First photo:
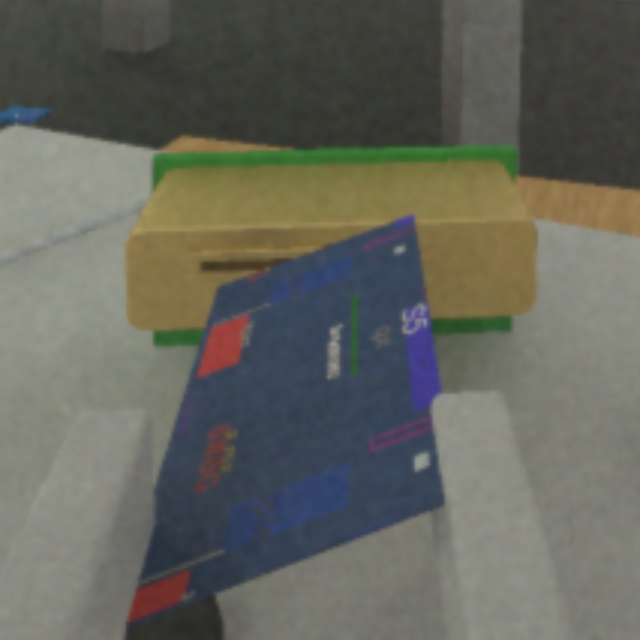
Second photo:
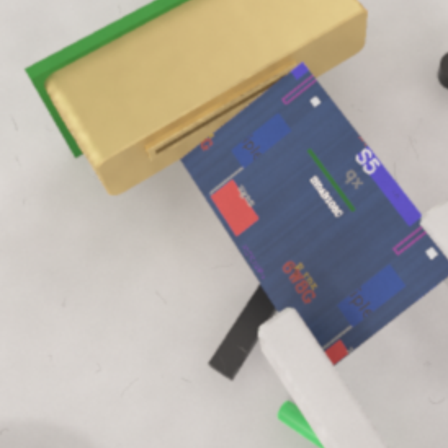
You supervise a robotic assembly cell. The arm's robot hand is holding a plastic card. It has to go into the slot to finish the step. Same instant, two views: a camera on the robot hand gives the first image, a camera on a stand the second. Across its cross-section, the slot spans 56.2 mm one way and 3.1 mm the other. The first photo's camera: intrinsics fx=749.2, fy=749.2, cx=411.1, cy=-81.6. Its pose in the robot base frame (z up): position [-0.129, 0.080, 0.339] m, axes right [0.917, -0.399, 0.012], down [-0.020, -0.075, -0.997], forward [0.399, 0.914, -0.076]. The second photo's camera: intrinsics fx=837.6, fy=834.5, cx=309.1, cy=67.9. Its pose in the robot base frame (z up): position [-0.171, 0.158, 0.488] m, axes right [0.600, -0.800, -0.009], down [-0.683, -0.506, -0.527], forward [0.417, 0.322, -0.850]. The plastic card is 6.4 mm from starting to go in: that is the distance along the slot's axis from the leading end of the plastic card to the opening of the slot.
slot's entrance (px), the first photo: (306, 263)
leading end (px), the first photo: (316, 251)
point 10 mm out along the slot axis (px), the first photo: (304, 284)
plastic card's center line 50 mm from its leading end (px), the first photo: (303, 389)
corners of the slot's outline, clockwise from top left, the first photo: (199, 261), (409, 254), (409, 265), (199, 272)
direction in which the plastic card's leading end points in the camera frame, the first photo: [-0.07, -0.10, 0.99]
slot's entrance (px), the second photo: (225, 111)
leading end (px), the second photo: (241, 110)
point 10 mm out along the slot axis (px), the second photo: (240, 132)
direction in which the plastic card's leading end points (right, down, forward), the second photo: [-0.56, -0.71, 0.43]
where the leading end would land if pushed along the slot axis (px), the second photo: (231, 97)
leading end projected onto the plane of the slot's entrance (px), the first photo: (317, 238)

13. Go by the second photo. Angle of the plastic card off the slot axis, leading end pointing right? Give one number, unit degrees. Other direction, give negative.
1

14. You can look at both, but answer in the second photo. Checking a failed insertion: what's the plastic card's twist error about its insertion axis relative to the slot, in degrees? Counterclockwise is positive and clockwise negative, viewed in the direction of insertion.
20°

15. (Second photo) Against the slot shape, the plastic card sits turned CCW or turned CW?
CCW

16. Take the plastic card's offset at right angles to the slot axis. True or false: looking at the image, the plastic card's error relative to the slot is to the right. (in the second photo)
True

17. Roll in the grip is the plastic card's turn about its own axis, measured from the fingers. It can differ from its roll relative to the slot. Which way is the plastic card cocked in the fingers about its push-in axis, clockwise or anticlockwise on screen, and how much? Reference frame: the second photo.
anticlockwise, 20°

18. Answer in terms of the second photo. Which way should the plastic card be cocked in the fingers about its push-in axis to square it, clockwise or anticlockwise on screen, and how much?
clockwise, 20°

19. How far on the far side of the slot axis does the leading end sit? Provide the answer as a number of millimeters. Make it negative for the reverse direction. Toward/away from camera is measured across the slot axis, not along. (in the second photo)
-6

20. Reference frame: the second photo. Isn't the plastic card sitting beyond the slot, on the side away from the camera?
No
